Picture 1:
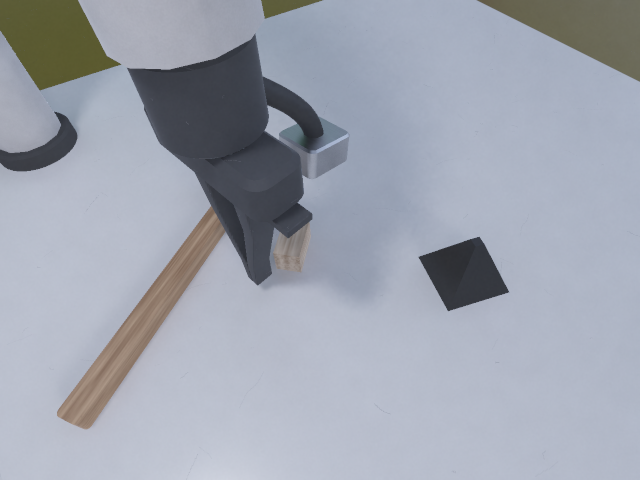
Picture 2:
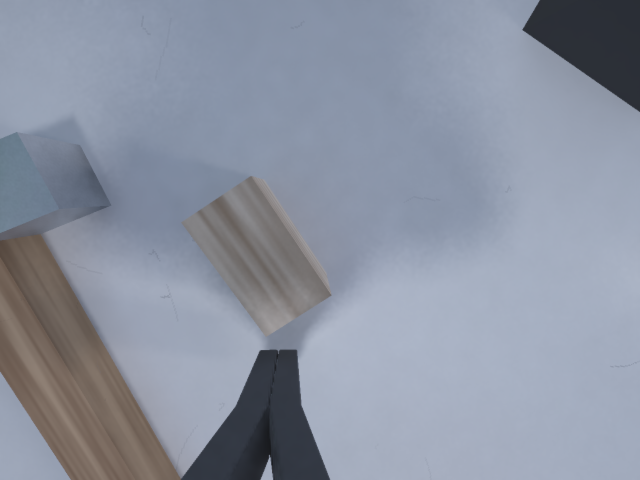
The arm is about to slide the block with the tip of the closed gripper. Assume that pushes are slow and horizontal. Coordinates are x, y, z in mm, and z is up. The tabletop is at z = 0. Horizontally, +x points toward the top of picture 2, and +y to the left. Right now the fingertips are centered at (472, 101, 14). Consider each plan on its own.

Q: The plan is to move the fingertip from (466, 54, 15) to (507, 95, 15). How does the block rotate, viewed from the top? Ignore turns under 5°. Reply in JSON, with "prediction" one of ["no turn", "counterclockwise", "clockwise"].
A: {"prediction": "no turn"}

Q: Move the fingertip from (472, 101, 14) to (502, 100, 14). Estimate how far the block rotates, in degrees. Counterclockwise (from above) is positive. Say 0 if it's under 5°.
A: 0

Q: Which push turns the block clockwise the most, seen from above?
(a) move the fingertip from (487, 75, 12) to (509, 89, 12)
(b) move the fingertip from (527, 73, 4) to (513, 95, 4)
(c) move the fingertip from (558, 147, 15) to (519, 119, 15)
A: (b)

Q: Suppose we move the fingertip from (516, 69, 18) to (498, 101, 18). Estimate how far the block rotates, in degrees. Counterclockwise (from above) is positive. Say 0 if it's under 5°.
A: -53

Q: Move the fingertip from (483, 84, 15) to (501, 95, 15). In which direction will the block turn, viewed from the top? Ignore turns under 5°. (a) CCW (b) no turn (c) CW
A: b
